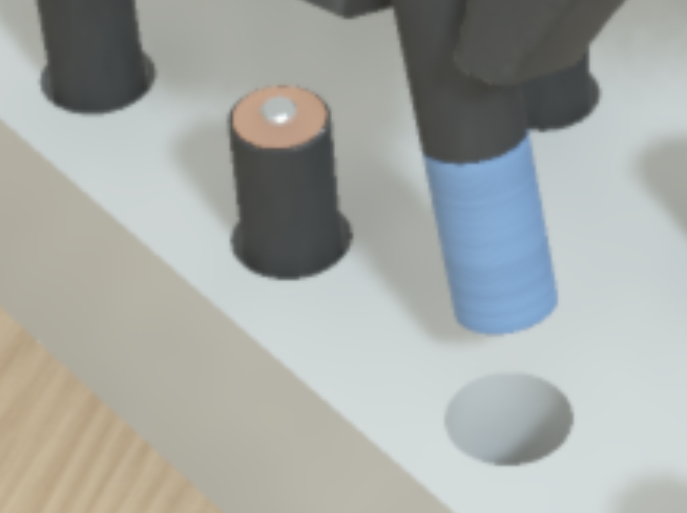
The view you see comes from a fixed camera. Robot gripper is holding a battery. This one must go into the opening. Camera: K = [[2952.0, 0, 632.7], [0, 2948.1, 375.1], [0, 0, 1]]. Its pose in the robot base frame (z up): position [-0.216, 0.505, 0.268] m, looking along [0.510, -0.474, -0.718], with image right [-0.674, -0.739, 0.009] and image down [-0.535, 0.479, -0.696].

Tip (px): (506, 308)
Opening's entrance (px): (508, 418)
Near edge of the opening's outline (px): (510, 465)
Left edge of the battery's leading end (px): (456, 315)
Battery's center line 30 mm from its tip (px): (456, 41)
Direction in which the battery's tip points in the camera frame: [0.13, 0.82, 0.55]
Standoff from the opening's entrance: 8 mm
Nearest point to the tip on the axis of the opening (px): (507, 365)
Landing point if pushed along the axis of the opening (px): (508, 361)
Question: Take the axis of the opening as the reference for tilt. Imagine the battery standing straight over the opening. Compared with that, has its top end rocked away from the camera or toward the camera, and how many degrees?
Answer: Away from the camera, 12 degrees.
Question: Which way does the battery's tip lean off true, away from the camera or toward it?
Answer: Toward
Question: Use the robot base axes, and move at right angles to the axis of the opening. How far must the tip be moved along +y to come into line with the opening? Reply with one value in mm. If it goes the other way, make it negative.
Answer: 5
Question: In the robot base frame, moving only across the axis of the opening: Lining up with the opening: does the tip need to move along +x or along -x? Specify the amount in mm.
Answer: -x, 6 mm
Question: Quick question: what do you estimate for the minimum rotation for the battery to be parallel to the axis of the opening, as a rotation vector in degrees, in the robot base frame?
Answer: [-2, -14, 0]
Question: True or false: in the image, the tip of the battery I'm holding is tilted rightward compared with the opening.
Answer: True
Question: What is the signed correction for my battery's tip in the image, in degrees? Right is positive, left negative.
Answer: -8°
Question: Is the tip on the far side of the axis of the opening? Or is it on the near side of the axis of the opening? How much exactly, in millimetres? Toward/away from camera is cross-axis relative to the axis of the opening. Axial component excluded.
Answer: Far side, 8 mm
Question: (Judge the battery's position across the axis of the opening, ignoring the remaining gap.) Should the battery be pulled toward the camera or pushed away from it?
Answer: pulled
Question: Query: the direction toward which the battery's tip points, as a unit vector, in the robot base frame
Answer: [-0.25, 0.03, -0.97]
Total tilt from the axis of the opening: 14 degrees
